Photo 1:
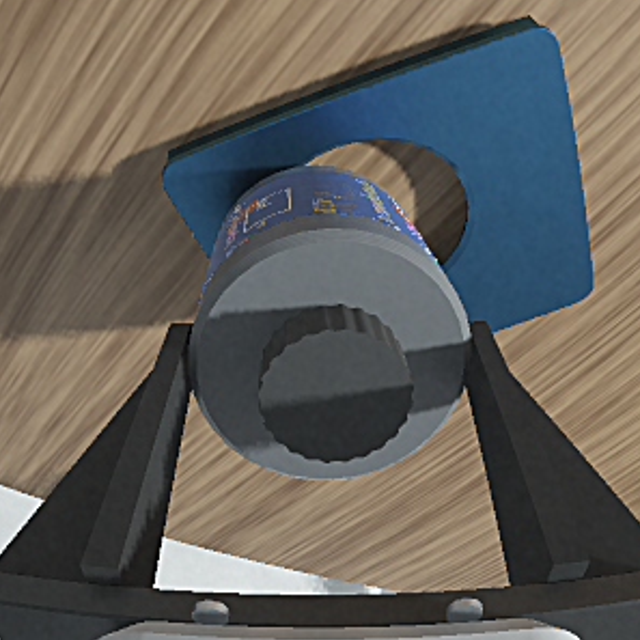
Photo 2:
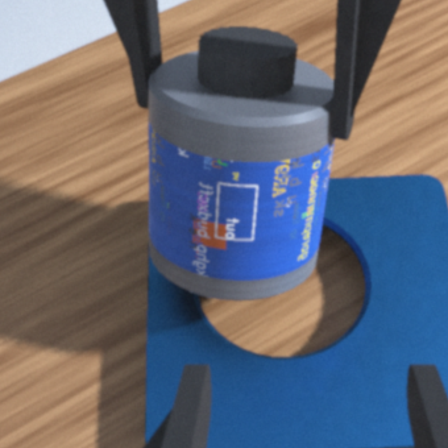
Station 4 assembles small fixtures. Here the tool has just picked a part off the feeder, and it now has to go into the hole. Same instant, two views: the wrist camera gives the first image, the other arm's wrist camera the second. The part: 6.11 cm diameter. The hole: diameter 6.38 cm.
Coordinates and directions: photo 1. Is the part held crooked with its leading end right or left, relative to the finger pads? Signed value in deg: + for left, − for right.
3
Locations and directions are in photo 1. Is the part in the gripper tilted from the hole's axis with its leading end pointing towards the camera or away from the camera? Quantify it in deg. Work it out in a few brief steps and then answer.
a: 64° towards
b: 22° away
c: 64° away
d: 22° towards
Leading end at [315, 264]
50 mm back along its center line: [327, 337]
If it were straight, that would be at [336, 399]
The difference has a component of 50.2 px towards the camera
At about 2.63 px/mm, that's 50.2 / 2.63 = 19.1 mm
Its rear end leans asin(19.1 / 50) = 22° that way, so its leading end points away from the camera
Answer: b
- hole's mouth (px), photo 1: [370, 230]
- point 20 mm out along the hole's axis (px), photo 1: [381, 274]
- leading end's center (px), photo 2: [233, 253]
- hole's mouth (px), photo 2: [281, 278]
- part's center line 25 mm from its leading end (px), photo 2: [237, 193]
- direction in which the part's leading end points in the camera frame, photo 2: [-0.07, 0.81, 0.58]
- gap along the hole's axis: 11.9 mm
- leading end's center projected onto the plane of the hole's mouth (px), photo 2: [233, 270]
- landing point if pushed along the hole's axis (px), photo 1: [312, 239]
